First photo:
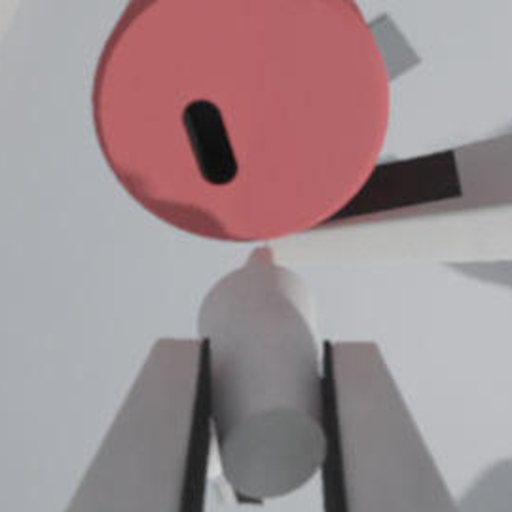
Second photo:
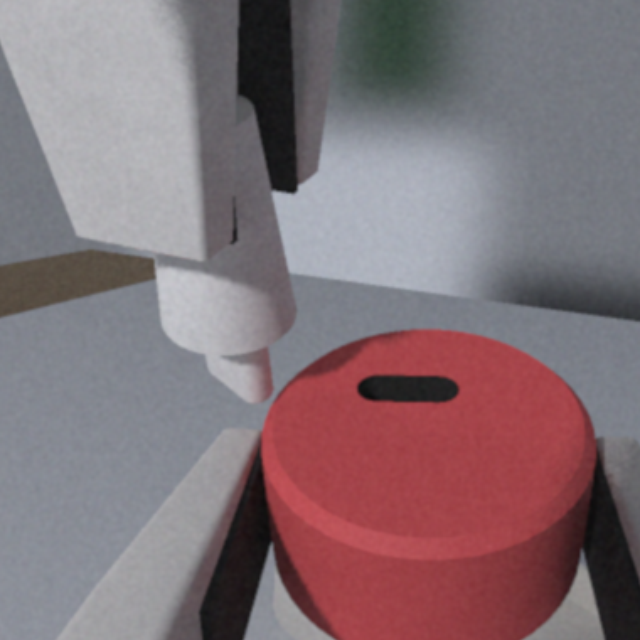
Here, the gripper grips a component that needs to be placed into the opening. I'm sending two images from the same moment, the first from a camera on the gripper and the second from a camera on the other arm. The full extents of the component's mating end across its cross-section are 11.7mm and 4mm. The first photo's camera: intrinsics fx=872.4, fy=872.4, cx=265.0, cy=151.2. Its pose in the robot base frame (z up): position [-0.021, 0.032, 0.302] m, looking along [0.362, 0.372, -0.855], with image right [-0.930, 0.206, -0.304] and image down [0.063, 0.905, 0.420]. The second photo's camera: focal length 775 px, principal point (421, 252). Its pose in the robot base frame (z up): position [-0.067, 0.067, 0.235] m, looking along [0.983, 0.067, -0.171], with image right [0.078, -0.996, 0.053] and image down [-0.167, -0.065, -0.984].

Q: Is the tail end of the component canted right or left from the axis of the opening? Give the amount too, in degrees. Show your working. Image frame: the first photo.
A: Tip at (250, 277)
30 mm back along its center line: (267, 410)
If it were straight, that would be at (249, 414)
The difference has a component of 17.6 px right
At about 8.66 px/mm, that's 17.6 / 8.66 = 2.0 mm
Its tail end leans asin(2.0 / 30) = 4° that way, so its tip points left
Final answer: Right, 4°
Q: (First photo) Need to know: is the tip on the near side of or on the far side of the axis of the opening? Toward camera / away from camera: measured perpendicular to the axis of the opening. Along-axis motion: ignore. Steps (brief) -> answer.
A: The first photo: tip at (250, 277), opening at (210, 143)
The second photo: tip at (240, 379), opening at (408, 388)
Let g be the gap along the axis, d the offset away from the first photo's camera, and s the offset to the right in the first photo
s ≈ 6.8 mm
In the first photo it looks 18.8 mm out along the axis: 0.39 g + 0.92 d - 0.07 s = 18.8
In the second photo it looks 1.1 mm out along the axis: 0.79 g + 0.23 d - 0.57 s = 1.1
Solving: g = 0.2 mm, d = 20.9 mm
Final answer: Far side
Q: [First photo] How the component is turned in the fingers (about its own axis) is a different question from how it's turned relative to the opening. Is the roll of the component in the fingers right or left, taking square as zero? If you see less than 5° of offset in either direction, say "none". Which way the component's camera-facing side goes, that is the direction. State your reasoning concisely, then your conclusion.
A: Across its tip, its midline runs from (239, 273) to (262, 281)
Square in the fingers, that would run from (238, 277) to (263, 277)
So it's rolled about 25° right
Final answer: Right
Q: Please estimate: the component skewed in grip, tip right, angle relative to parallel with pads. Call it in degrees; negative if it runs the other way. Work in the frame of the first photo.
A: -5
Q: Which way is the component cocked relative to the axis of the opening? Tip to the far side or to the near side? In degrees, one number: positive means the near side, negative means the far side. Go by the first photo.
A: -1
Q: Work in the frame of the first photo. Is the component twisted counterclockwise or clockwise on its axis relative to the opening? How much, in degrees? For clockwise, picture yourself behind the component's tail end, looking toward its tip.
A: Clockwise, 42°
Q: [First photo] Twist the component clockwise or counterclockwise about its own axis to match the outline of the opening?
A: Counterclockwise
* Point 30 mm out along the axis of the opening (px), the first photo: (196, 252)
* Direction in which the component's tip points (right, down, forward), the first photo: [-0.08, -0.38, 0.92]
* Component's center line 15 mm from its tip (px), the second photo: (225, 285)
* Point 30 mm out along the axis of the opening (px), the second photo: (408, 173)
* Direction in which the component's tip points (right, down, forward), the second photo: [0.00, 0.85, 0.53]
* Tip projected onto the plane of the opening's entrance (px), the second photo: (240, 382)
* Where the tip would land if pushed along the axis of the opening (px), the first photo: (250, 276)
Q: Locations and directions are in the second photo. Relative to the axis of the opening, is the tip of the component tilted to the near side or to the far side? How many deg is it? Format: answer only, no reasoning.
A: Far side, 4°
